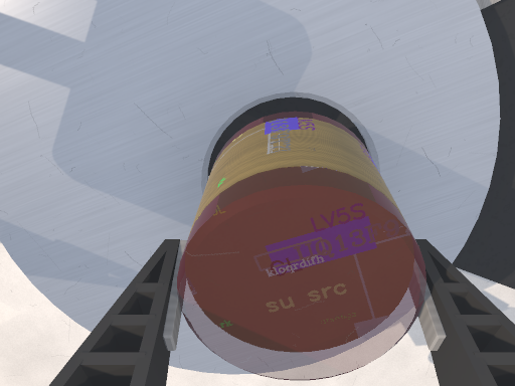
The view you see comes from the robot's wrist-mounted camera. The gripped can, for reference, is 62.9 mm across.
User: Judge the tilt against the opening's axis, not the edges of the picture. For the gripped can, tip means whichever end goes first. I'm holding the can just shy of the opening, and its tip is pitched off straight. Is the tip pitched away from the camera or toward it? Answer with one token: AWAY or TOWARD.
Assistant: TOWARD
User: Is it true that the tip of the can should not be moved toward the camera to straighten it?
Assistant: Yes
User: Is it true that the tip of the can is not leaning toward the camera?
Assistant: No
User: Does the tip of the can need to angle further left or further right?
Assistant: Further left
